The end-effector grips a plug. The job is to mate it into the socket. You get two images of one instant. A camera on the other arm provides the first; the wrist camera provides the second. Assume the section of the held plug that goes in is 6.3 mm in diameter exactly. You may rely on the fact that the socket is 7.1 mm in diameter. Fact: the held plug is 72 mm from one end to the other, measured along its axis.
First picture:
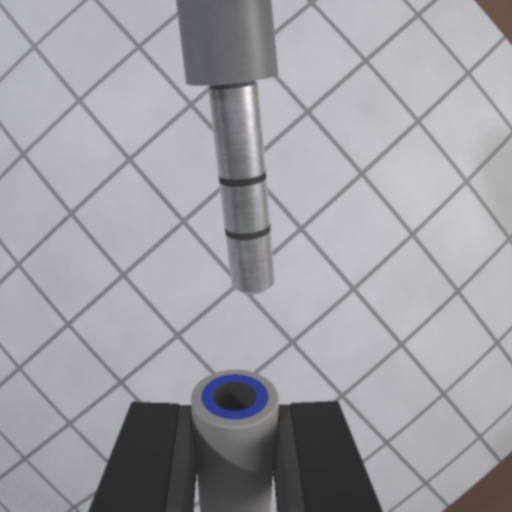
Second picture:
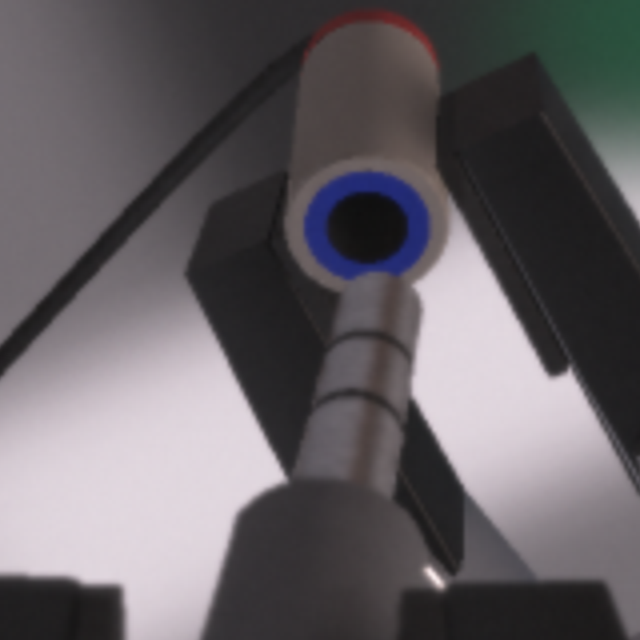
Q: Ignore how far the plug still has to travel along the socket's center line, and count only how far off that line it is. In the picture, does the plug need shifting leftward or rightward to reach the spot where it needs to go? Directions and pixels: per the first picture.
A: It needs shifting leftward.
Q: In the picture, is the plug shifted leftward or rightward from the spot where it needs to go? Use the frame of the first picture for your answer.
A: It's shifted rightward.
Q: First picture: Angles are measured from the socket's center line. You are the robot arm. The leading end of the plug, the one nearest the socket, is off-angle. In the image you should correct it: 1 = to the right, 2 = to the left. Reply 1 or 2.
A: 2
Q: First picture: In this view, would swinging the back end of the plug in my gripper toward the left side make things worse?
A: Yes
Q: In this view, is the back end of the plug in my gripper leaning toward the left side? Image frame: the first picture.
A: Yes
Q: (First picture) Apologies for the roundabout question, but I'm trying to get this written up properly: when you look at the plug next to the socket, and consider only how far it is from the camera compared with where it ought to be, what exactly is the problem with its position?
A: It's too far from the camera
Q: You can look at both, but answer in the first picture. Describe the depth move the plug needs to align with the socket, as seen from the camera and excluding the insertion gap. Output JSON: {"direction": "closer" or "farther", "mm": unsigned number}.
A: {"direction": "closer", "mm": 2.8}
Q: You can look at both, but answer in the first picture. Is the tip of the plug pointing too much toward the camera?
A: Yes
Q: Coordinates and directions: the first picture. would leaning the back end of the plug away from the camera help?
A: no
